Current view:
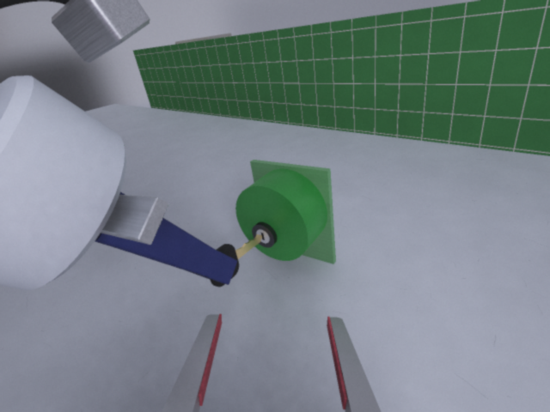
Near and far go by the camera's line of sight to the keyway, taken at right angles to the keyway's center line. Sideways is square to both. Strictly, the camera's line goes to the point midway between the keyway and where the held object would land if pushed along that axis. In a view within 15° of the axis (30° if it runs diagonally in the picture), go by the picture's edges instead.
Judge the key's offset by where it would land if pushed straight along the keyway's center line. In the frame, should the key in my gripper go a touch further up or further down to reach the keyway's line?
down
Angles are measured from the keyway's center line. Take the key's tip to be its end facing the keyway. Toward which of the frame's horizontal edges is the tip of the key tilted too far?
Toward the bottom edge
